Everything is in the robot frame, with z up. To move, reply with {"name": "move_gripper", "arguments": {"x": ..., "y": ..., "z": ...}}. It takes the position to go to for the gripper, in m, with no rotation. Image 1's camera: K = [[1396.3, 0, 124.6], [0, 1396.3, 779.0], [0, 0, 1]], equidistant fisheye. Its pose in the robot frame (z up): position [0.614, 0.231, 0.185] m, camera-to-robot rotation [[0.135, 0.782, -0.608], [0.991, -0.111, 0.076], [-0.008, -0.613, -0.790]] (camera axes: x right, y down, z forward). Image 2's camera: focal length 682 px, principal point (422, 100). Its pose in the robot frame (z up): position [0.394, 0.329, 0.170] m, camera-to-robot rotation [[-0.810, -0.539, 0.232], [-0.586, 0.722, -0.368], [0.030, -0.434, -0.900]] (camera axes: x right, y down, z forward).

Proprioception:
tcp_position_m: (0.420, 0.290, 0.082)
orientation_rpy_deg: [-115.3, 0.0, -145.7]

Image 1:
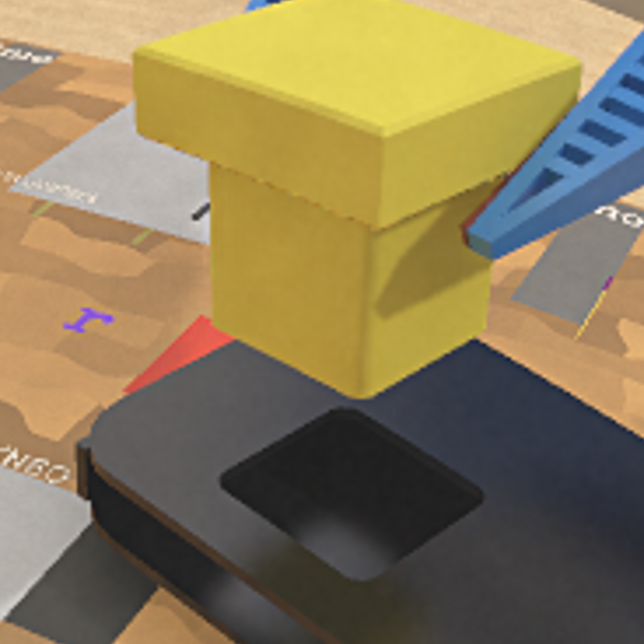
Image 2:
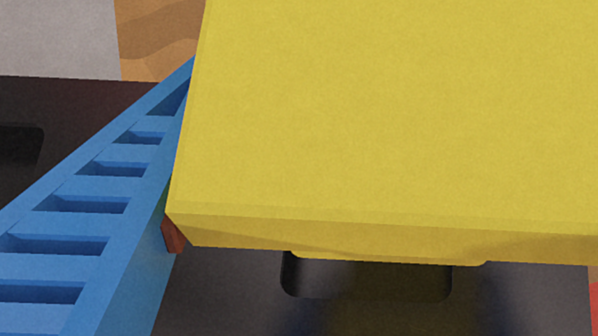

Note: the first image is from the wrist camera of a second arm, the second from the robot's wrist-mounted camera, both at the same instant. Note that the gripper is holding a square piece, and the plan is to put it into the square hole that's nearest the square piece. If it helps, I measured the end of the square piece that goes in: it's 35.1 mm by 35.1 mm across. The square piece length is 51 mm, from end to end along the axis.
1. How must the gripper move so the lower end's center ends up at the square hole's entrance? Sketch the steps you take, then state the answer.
Now at (0.420, 0.290, 0.082)
Move by (0.005, 0.003, -0.034)
x: 0.420 + 0.005 = 0.425
y: 0.290 + 0.003 = 0.293
z: 0.082 - 0.034 = 0.048
So: {"name": "move_gripper", "arguments": {"x": 0.425, "y": 0.293, "z": 0.048}}
